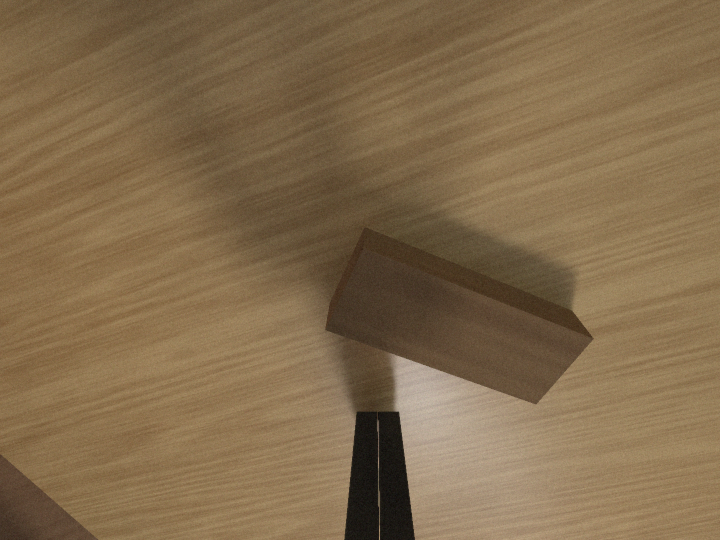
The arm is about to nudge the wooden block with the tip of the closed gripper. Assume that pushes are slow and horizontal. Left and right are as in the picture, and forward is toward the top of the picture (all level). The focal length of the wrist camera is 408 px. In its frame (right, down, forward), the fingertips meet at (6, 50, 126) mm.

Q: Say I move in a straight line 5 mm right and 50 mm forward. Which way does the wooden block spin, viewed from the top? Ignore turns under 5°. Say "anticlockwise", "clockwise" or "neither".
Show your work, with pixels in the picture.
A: The push goes from (378, 431) to (401, 293).
In the picture, it goes mostly up.
The center of mass is at (454, 319).
The push's line passes left of the center of mass.
Pushing up, left of the center of mass, turns it clockwise.
Answer: clockwise
